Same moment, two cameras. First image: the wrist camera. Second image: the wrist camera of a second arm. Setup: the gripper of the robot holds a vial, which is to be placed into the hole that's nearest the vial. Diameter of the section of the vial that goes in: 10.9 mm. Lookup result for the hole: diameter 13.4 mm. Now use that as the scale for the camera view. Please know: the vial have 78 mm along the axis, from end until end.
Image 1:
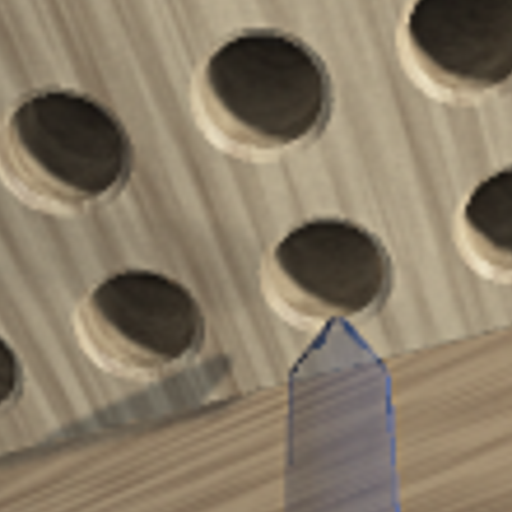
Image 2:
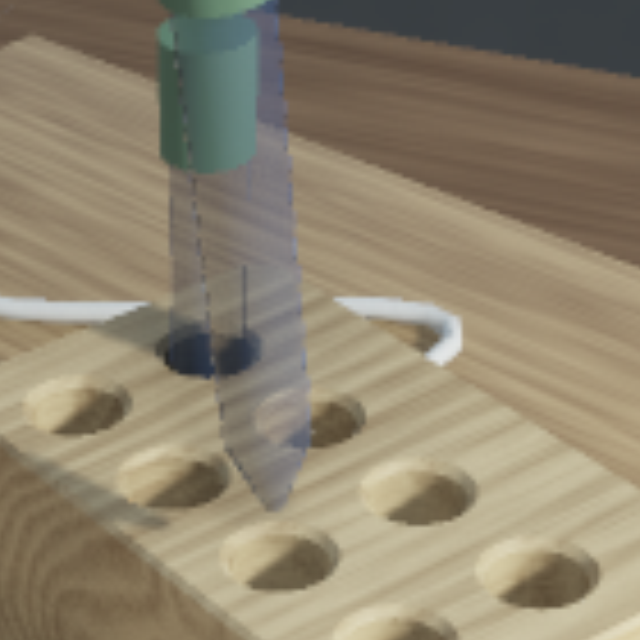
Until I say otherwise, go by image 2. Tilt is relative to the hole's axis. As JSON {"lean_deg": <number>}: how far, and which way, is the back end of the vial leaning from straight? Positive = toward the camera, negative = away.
{"lean_deg": 4}

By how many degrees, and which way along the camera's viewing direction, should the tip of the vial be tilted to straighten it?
4° toward the camera

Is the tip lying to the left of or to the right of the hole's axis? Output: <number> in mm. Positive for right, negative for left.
-0.8

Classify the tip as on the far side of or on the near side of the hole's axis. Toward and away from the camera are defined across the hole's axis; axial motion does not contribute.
near side

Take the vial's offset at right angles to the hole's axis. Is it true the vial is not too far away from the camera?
Yes

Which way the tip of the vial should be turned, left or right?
It should be turned to the left.
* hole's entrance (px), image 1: [326, 276]
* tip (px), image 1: [338, 326]
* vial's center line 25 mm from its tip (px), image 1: [341, 485]
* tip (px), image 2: [274, 504]
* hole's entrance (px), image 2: [279, 556]
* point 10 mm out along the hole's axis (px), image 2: [281, 487]
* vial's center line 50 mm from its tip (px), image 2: [234, 112]
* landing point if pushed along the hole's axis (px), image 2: [273, 564]
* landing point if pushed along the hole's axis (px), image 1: [339, 287]

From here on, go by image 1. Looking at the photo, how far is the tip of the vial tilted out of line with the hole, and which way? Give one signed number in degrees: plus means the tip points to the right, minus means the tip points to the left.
-2°

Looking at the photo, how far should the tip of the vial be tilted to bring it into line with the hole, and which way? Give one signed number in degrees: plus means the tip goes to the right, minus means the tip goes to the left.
2°
